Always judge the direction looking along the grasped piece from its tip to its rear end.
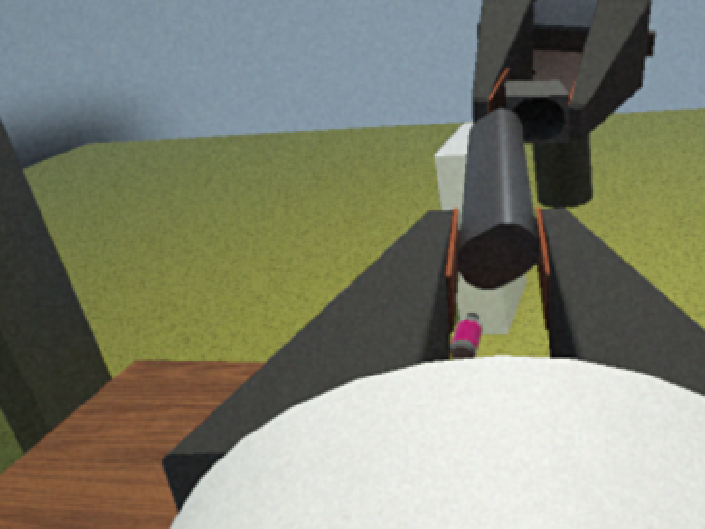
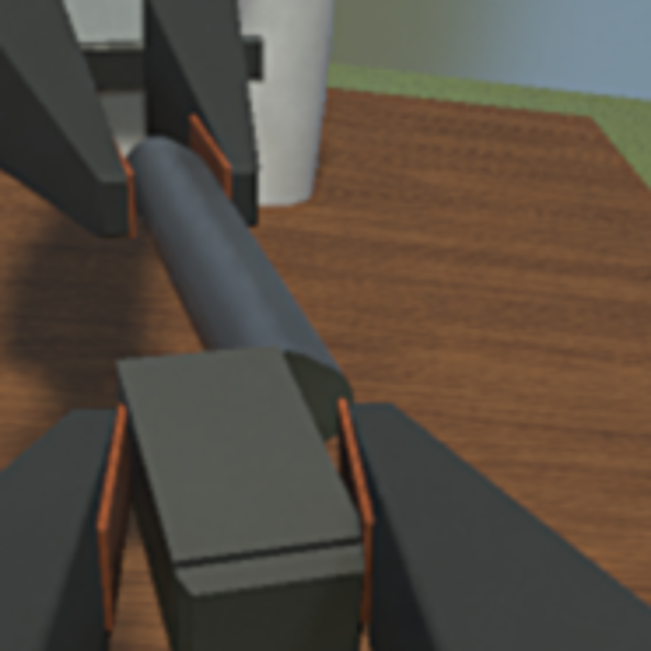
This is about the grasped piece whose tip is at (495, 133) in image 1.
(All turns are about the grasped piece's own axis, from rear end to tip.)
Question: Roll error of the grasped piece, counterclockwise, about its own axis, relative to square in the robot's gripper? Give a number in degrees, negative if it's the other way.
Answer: -31
